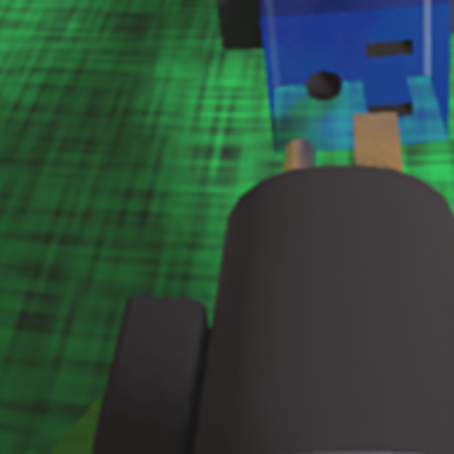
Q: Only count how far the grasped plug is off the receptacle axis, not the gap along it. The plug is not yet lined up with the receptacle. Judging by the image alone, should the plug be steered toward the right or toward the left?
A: Toward the right
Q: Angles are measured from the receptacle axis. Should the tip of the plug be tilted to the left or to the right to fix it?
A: The tip should be tilted to the left.
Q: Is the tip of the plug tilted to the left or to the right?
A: The tip is tilted to the right.
